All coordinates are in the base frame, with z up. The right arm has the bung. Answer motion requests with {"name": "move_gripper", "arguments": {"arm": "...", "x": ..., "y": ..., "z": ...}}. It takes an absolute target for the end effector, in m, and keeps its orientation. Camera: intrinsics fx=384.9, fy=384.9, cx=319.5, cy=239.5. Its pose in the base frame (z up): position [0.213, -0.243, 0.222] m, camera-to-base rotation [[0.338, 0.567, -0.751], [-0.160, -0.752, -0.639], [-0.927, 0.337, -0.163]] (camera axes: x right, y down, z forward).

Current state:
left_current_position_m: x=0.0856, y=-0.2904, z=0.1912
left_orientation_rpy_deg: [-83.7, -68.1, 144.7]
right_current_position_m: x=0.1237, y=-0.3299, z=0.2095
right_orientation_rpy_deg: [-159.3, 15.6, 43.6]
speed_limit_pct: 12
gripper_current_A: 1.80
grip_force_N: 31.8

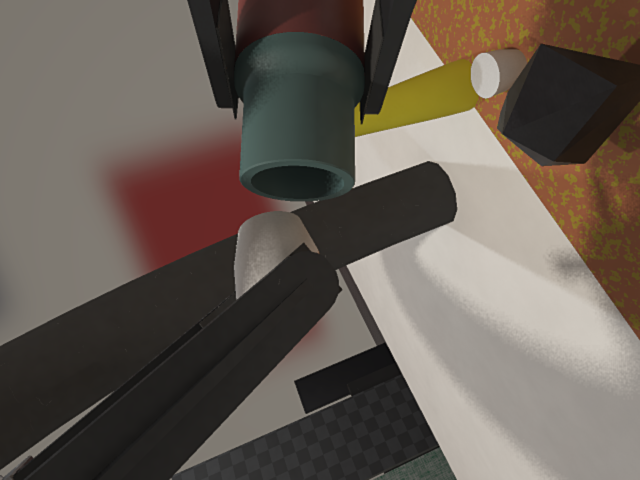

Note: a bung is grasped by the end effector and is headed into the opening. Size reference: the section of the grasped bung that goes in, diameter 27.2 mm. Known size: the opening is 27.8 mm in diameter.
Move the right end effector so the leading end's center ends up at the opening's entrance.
{"name": "move_gripper", "arguments": {"arm": "right", "x": 0.1296, "y": -0.3131, "z": 0.1981}}
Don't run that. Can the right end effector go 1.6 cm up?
{"name": "move_gripper", "arguments": {"arm": "right", "x": 0.1237, "y": -0.3299, "z": 0.2255}}
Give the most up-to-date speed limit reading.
12%
